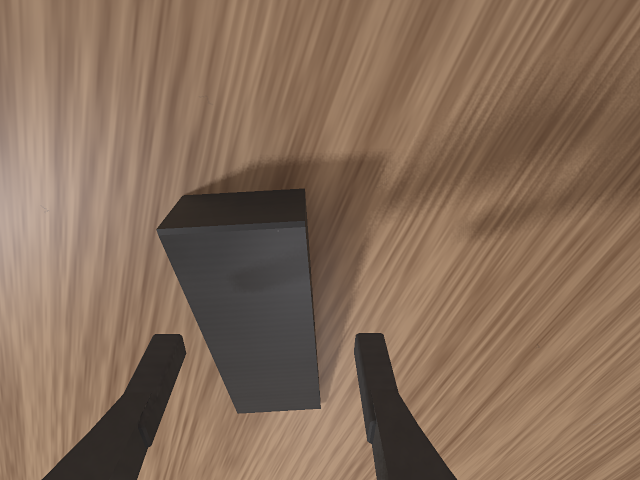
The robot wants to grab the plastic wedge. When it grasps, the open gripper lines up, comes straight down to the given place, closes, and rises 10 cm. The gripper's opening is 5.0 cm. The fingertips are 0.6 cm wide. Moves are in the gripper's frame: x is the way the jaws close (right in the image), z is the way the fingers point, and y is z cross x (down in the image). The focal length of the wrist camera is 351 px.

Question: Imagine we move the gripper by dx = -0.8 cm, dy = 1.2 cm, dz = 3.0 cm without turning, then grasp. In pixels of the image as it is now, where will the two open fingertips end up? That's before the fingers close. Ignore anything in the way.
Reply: [192, 306] and [322, 306]

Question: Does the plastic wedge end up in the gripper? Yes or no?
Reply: Yes

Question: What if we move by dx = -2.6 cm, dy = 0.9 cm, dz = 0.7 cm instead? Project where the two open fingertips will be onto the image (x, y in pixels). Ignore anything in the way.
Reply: [113, 348] and [269, 347]
